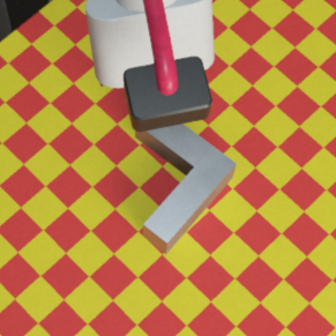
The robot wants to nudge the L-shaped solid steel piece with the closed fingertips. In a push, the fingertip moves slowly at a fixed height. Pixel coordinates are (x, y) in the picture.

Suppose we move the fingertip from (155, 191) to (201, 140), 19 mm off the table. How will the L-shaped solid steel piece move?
It slides, and turns clockwise by about 25° (seen from above).
